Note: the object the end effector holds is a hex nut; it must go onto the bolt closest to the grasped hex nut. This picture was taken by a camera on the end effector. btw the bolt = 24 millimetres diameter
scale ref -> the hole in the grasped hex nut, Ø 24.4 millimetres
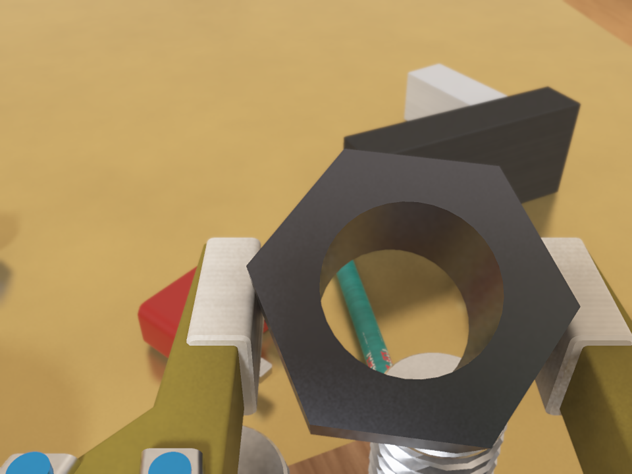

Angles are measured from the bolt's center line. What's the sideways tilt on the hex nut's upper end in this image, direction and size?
Right, 7°

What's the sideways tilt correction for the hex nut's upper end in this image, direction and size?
Left, 7°

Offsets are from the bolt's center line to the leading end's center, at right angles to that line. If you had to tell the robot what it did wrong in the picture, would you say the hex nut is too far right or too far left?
I'd say it's too far left.

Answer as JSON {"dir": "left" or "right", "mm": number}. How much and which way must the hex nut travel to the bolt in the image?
{"dir": "right", "mm": 10}

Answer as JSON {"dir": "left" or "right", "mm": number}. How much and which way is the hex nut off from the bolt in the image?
{"dir": "left", "mm": 10}

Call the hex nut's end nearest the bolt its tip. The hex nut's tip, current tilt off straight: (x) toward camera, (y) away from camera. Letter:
y
